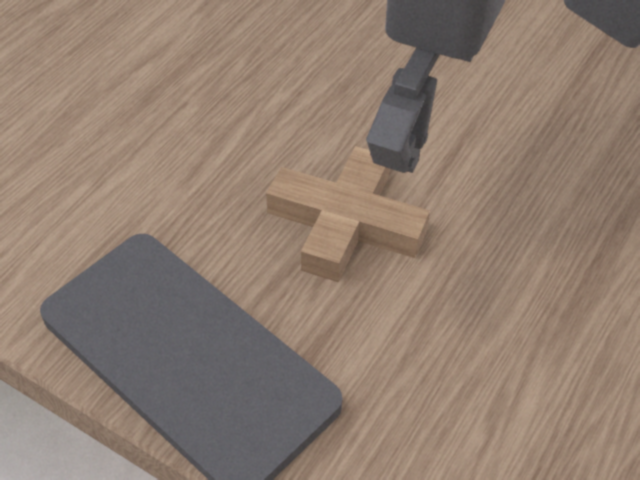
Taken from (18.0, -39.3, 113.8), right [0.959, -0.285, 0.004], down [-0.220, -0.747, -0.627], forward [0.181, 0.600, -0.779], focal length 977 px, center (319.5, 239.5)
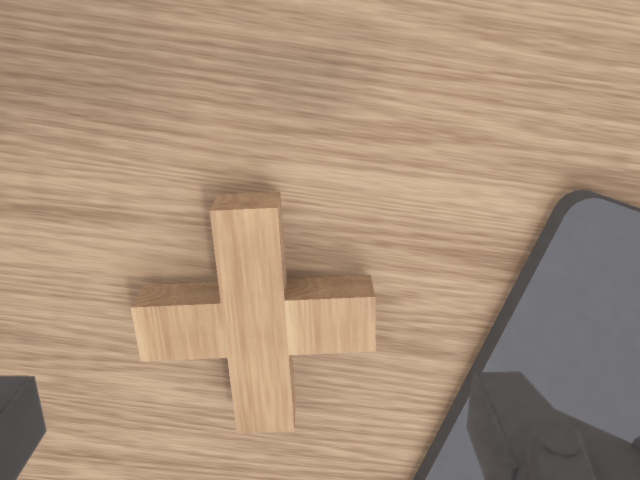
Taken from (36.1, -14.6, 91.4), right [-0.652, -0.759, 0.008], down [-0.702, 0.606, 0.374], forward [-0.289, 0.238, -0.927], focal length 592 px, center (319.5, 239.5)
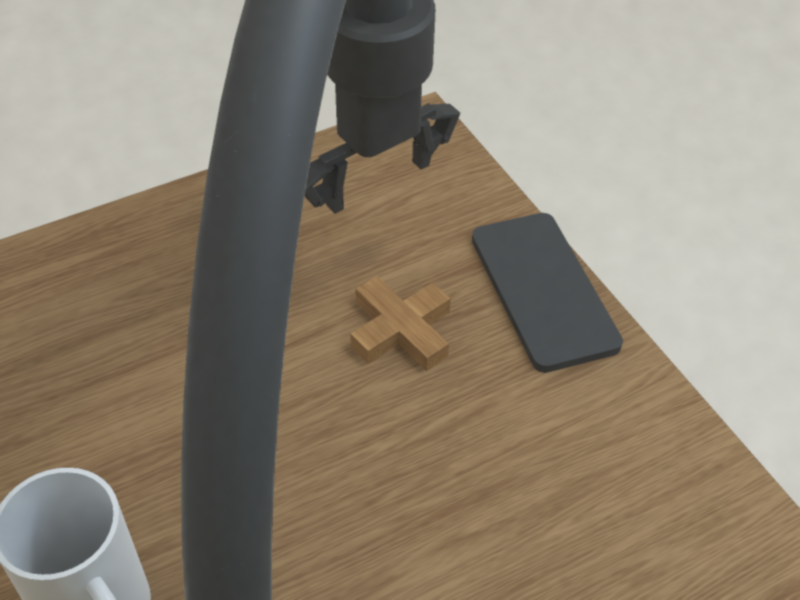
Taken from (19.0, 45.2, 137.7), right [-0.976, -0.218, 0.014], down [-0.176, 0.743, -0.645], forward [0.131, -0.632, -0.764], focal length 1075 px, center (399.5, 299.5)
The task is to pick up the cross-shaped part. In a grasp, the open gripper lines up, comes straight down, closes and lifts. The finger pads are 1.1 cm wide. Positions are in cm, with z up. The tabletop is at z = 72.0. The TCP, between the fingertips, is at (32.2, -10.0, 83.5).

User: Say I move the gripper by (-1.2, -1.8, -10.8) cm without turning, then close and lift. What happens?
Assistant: A finger hits the cross-shaped part on the way in.

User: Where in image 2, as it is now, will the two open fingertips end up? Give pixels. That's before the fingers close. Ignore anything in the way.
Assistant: (245, 188) and (455, 187)

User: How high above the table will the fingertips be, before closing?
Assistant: 0.7 cm

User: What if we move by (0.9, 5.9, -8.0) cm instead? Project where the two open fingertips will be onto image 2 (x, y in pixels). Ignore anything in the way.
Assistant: (6, 325) and (232, 323)

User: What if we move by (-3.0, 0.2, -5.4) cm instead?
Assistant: (216, 347) and (479, 345)
